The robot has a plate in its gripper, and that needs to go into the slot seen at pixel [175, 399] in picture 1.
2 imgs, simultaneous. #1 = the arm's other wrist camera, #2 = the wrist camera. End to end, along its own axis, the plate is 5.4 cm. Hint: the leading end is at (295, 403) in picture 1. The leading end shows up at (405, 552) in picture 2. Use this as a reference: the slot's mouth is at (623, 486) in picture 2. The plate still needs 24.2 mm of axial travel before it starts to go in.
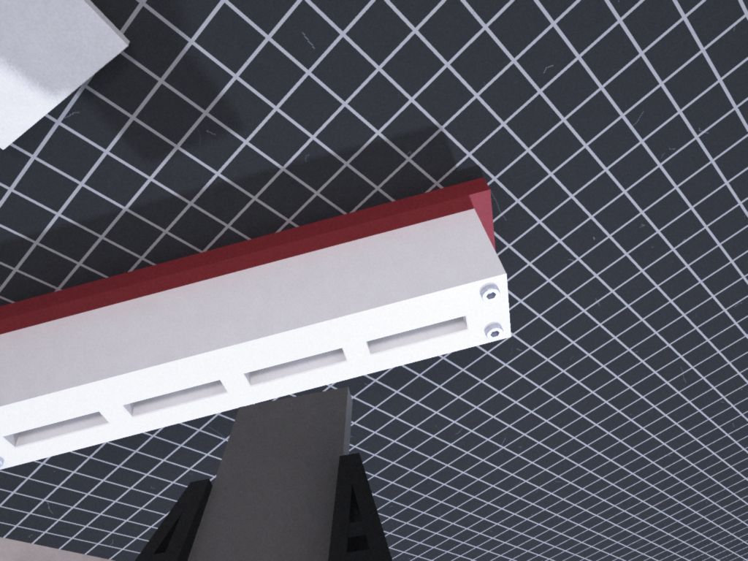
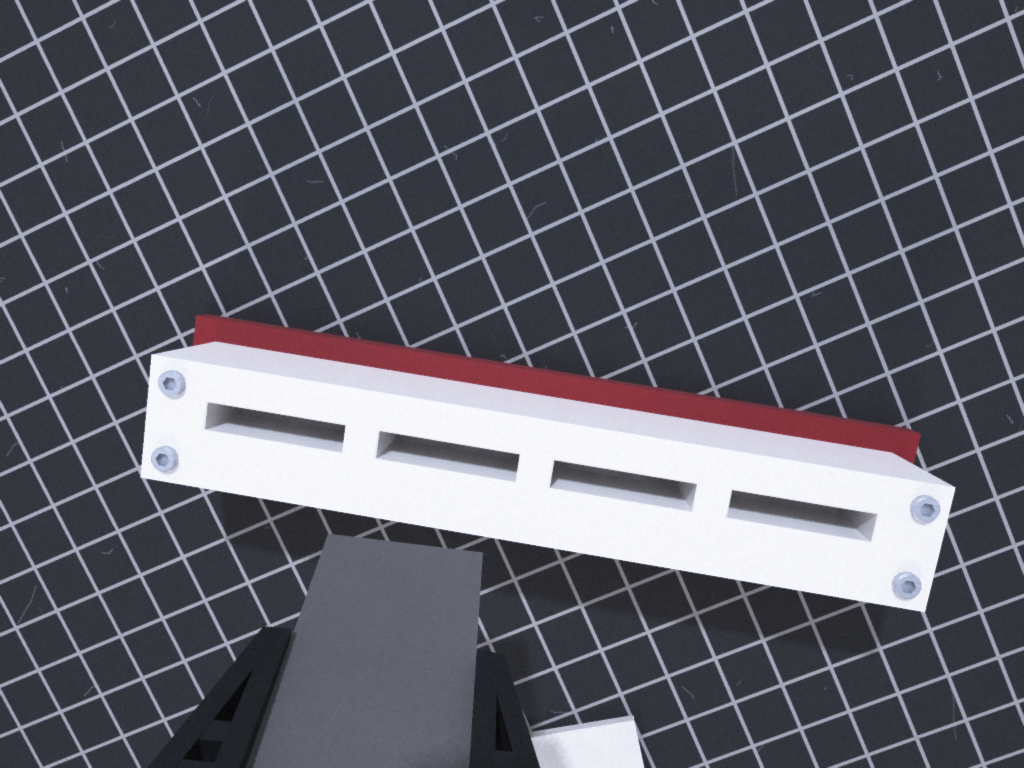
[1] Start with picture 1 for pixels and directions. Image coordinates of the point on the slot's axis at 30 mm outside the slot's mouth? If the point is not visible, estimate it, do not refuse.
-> (165, 487)
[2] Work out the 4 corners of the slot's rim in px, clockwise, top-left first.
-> (122, 406), (219, 380), (227, 392), (132, 417)
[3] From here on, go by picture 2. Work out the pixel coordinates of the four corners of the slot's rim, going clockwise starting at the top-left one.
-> (554, 460), (697, 484), (692, 512), (549, 488)
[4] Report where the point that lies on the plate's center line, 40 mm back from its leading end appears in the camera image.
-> (370, 720)
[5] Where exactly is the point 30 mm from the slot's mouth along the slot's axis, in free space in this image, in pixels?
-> (635, 530)
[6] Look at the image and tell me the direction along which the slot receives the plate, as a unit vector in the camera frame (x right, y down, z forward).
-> [0.06, -0.14, 0.99]
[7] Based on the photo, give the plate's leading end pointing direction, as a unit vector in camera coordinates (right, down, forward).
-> [0.01, -0.44, 0.90]
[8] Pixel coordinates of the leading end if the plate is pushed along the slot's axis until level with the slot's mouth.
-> (425, 514)
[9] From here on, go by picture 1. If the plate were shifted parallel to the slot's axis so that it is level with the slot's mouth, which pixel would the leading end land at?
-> (291, 336)
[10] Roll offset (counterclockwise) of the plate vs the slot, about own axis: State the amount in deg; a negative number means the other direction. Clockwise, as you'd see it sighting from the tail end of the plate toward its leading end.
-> 0.0
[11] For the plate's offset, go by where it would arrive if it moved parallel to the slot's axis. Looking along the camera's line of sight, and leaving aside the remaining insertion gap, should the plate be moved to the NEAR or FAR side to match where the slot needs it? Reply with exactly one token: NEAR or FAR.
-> FAR
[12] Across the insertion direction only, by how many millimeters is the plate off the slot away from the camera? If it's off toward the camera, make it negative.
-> -28.6 mm
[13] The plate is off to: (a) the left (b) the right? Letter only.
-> b
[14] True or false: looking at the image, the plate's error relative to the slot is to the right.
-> True
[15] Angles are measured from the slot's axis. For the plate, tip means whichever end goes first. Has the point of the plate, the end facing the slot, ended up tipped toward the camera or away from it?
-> Away from it
